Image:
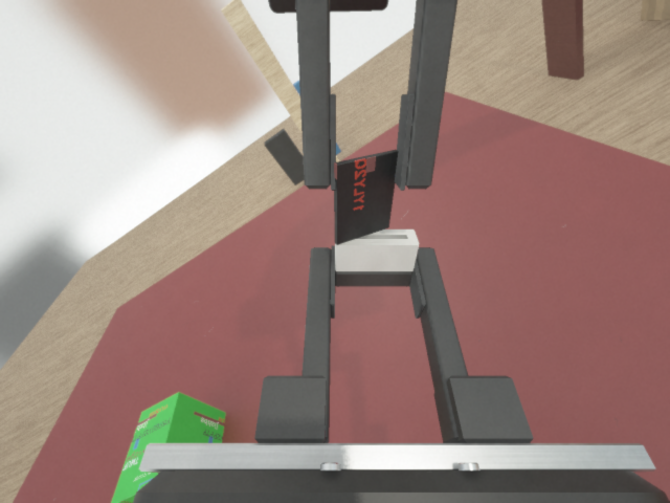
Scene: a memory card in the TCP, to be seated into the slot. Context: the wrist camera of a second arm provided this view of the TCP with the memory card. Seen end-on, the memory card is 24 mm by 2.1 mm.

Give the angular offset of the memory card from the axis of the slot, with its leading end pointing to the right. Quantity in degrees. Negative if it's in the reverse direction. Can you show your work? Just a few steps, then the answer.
Leading end at (362, 235)
30 mm back along its center line: (367, 162)
If it were straight, that would be at (367, 162)
The difference has a component of 0.0 px to the right
At about 3.03 px/mm, that's 0.0 / 3.03 = 0.0 mm
Its tail end leans asin(0.0 / 30) = 0° that way
Answer: 0

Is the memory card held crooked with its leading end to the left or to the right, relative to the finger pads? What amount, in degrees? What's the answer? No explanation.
0°

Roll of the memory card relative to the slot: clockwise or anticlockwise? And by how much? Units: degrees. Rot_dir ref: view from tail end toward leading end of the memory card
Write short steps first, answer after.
Across its leading end, its midline runs from (335, 244) to (387, 226)
Matched to the slot, that would run from (332, 235) to (393, 235)
So it's rolled about 28° anticlockwise
Answer: 28° anticlockwise

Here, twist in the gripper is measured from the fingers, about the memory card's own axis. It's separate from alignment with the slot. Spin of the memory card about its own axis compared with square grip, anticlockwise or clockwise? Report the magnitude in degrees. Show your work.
Across its leading end, its midline runs from (335, 244) to (387, 226)
Square in the fingers, that would run from (332, 235) to (393, 235)
So it's rolled about 28° anticlockwise
Answer: 28° anticlockwise
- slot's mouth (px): (375, 236)
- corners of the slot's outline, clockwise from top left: (344, 234), (406, 234), (408, 239), (344, 239)

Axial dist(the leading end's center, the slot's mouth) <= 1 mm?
yes
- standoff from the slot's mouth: 0.1 mm
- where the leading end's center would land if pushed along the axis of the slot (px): (362, 235)
